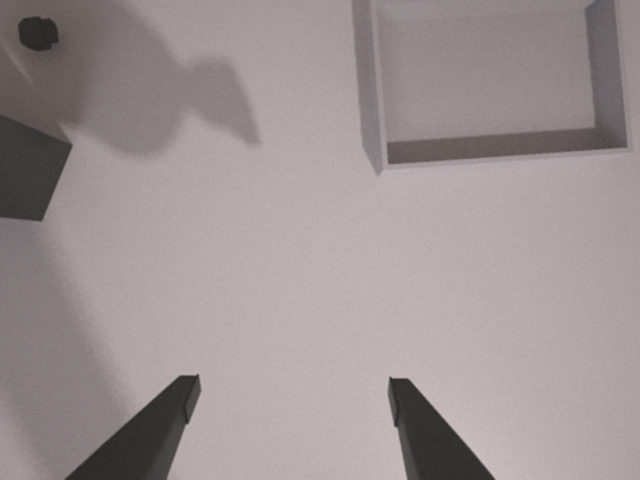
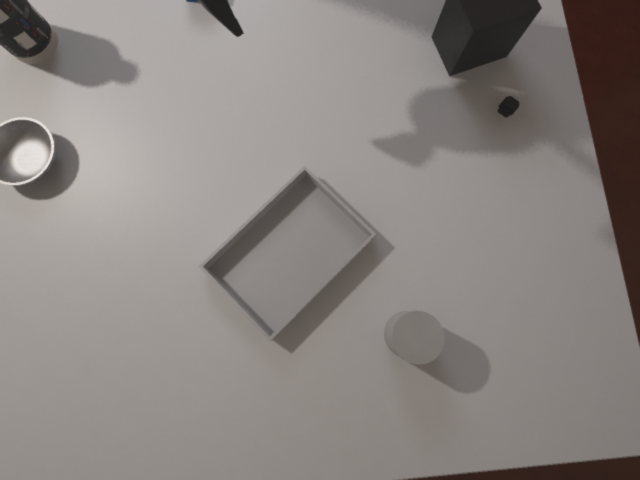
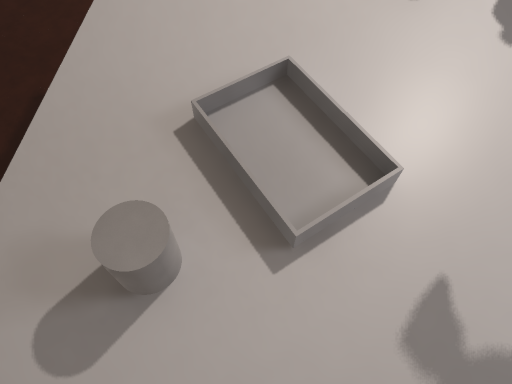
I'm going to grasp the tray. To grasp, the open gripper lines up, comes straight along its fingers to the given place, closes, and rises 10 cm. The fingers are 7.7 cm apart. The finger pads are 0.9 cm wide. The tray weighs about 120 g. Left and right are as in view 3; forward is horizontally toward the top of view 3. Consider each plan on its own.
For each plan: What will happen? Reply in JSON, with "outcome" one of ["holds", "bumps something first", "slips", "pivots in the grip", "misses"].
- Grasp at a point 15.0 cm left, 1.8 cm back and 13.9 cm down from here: {"outcome": "holds"}
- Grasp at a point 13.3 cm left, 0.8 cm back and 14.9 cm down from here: {"outcome": "bumps something first"}
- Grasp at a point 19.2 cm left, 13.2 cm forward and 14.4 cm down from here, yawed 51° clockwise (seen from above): {"outcome": "bumps something first"}
